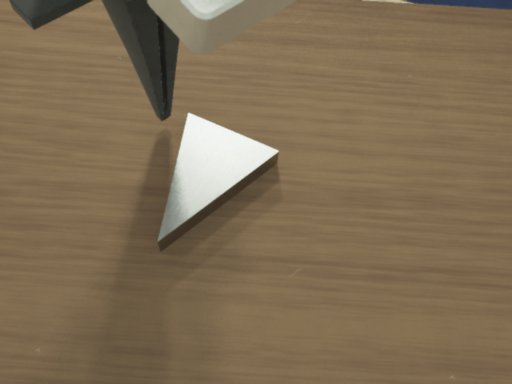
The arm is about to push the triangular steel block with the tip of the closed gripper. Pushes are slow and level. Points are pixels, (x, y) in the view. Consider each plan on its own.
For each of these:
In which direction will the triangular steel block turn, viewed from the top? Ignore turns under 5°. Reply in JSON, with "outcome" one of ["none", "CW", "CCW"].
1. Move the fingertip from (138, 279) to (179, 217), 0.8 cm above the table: {"outcome": "none"}
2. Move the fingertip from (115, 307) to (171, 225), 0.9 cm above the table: {"outcome": "none"}
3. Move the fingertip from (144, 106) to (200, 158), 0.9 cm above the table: {"outcome": "CW"}
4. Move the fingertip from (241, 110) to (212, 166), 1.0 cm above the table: {"outcome": "none"}
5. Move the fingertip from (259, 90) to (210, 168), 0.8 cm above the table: {"outcome": "none"}
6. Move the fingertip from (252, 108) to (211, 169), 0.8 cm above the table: {"outcome": "none"}
